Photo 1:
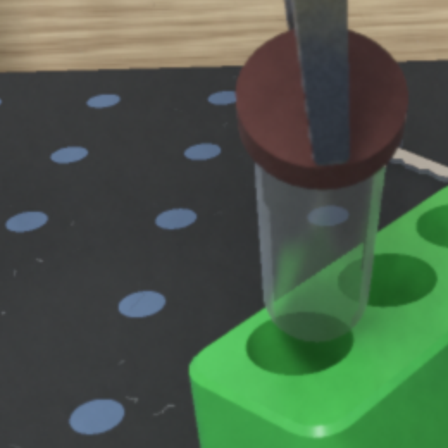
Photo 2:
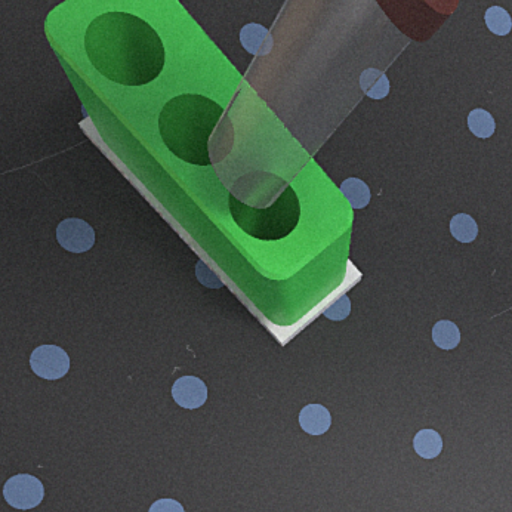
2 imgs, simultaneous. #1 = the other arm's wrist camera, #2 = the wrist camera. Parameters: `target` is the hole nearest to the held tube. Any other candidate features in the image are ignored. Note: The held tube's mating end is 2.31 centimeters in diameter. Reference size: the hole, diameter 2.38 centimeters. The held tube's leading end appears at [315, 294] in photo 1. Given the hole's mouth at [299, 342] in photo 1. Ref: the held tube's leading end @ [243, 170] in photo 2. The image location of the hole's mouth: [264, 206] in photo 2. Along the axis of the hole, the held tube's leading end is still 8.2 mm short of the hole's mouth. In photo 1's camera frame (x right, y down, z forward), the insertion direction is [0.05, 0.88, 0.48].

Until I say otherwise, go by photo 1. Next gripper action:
Swing the held tube's upper end 2° left and 33° away from the camera, pivoting on its bottom. Move the held tube 4 mm left and 6 mm toward the camera. Then slide it straight in.
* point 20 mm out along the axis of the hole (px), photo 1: [292, 264]
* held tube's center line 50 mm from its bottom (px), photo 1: [319, 179]
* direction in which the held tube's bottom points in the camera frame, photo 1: [-0.05, 0.49, 0.87]
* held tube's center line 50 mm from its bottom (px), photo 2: [334, 41]
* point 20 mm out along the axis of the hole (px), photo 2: [257, 157]
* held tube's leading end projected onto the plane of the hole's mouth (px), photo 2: [247, 190]
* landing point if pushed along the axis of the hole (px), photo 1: [318, 325]
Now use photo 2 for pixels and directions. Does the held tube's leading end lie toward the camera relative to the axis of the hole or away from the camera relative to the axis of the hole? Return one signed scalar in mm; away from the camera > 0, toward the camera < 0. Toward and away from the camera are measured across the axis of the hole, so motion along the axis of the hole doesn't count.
6
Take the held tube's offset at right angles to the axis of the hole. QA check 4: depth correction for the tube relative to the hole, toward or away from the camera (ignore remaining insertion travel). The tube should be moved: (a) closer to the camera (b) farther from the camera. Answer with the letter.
a
